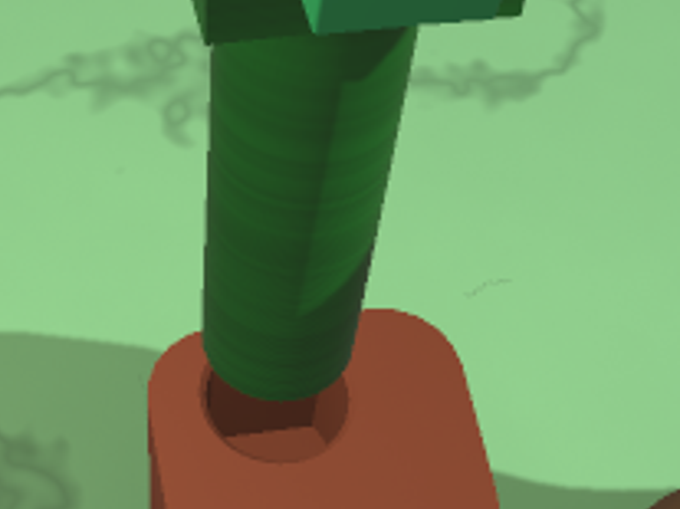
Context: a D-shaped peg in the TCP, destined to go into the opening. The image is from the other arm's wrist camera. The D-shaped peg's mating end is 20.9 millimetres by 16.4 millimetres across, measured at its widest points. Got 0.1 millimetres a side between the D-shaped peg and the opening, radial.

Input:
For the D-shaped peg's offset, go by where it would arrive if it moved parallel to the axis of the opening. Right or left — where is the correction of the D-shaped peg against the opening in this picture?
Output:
Right

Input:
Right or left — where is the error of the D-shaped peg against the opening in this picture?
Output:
Left

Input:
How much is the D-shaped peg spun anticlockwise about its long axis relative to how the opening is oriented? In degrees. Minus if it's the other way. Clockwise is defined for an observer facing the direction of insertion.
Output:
1

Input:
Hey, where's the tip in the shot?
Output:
(277, 335)

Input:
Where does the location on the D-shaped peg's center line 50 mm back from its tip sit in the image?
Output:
(307, 91)

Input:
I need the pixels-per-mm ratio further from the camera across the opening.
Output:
5.9

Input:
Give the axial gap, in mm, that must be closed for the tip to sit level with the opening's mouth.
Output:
16.1 mm

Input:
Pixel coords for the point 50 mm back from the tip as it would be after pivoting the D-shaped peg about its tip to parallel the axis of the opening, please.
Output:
(309, 98)

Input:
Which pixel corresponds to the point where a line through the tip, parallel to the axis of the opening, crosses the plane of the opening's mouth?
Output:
(269, 392)

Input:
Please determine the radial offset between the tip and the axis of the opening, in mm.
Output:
1.2 mm
